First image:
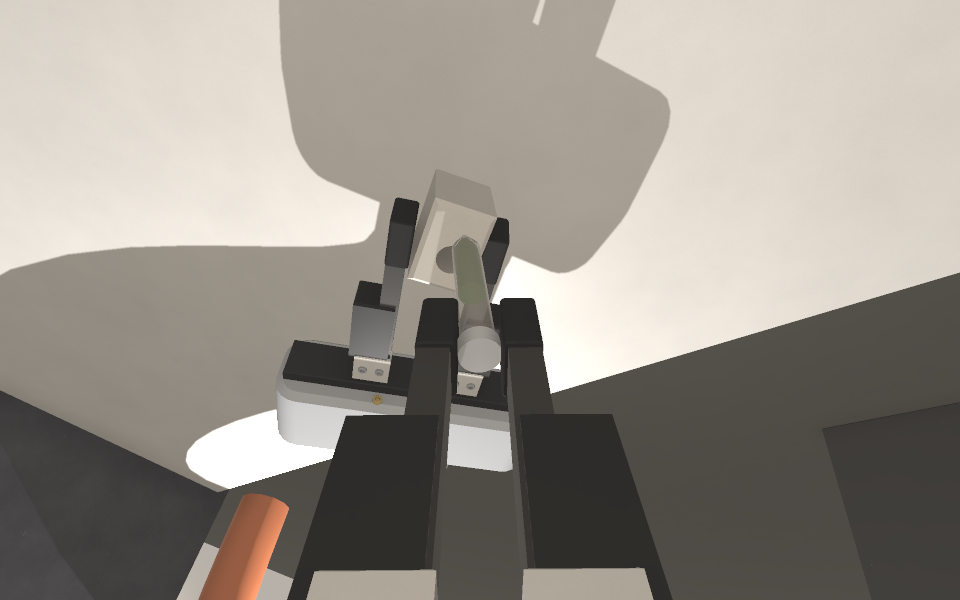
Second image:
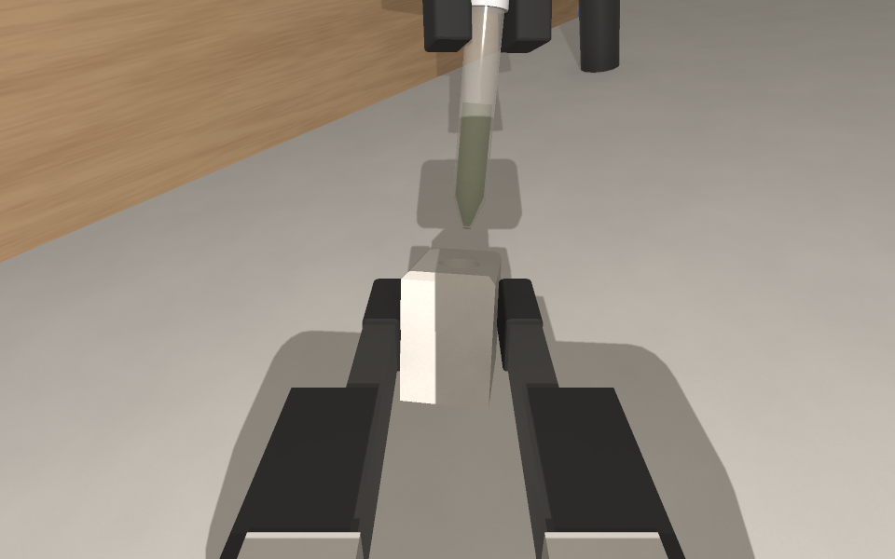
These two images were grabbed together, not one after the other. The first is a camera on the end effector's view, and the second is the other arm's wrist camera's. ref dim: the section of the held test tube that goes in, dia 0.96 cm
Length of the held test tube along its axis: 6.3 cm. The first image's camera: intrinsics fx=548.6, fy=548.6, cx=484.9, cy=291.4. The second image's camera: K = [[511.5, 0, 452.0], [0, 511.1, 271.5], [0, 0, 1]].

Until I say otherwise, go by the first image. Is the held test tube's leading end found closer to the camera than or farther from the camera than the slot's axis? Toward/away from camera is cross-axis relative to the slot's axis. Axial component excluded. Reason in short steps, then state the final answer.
The first image: tip at (464, 237), slot at (451, 260)
The second image: tip at (466, 228), slot at (459, 263)
Let g be the gap along the axis, d the offset away from the first image's camera, and s the offset to the right in the first image
s ≈ 5.2 mm
In the first image it looks -7.6 mm out along the axis: 0.45 g + 0.89 d - 0.03 s = -7.6
In the second image it looks 10.4 mm out along the axis: 0.97 g - 0.22 d + 0.06 s = 10.4
Solving: g = 7.6 mm, d = -12.2 mm
Final answer: closer

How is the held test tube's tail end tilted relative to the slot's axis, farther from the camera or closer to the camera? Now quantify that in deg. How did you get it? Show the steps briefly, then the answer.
Tip at (464, 237)
50 mm back along its center line: (476, 325)
If it were straight, that would be at (471, 313)
The difference has a component of 11.9 px farther from the camera
At about 3.06 px/mm, that's 11.9 / 3.06 = 3.9 mm
Its tail end leans asin(3.9 / 50) = 4° that way, so its tip points closer to the camera
Final answer: farther, 4°
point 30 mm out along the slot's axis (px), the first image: (452, 301)
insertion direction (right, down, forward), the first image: [-0.07, -0.50, 0.86]
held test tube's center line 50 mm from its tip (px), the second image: (482, 42)
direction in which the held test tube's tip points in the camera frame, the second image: [-0.08, 0.95, 0.31]
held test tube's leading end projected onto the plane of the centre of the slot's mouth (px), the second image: (465, 253)
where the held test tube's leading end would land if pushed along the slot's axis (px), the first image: (463, 229)
